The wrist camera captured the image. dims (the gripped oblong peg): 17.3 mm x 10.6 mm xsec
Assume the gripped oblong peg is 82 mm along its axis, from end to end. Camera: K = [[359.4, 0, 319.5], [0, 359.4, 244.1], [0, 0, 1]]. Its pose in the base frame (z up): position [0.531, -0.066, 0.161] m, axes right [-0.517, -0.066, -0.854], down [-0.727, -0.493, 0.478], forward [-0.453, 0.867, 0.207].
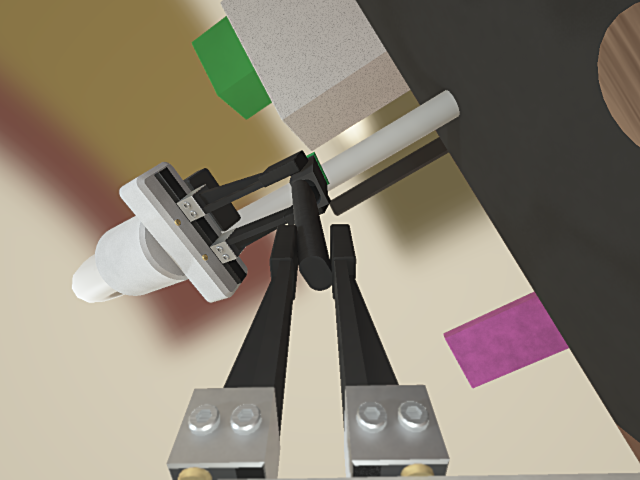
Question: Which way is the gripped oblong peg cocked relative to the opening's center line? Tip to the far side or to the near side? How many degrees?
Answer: 3° to the near side

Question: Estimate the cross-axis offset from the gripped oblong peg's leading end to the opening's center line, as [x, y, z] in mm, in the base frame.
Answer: [-5.2, -0.4, -0.5]

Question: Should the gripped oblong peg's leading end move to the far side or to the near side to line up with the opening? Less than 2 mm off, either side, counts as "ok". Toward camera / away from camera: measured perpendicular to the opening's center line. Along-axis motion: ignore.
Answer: far side

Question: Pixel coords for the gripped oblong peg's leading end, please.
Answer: (303, 193)

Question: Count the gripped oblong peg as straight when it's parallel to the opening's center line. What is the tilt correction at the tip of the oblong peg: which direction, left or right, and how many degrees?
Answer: Right, 6°

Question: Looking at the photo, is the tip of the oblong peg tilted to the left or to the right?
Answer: To the left.

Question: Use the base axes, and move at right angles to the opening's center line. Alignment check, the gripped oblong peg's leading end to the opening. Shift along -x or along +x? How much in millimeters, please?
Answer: 5.2 mm -x

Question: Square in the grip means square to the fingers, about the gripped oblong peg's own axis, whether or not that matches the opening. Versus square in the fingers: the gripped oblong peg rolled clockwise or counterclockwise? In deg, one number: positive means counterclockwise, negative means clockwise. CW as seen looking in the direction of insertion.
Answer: 26

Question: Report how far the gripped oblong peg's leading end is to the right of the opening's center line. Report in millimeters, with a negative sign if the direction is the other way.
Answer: -3.5

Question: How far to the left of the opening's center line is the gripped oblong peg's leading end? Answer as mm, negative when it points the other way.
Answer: 3.5

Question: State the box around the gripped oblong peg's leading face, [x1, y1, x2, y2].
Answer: [291, 179, 315, 206]

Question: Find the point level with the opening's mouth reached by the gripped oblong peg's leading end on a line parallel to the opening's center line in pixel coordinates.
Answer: (304, 186)

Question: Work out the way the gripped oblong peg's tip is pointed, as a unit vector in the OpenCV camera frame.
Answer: [-0.10, -0.50, 0.86]

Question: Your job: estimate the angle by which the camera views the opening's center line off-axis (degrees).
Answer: 19

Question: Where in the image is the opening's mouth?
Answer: (309, 193)

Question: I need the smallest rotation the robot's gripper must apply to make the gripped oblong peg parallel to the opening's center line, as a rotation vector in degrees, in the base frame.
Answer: [-3, 0, 5]

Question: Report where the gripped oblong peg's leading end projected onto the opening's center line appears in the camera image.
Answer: (308, 200)

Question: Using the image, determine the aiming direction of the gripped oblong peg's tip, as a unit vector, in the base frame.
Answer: [0.03, 1.00, 0.03]
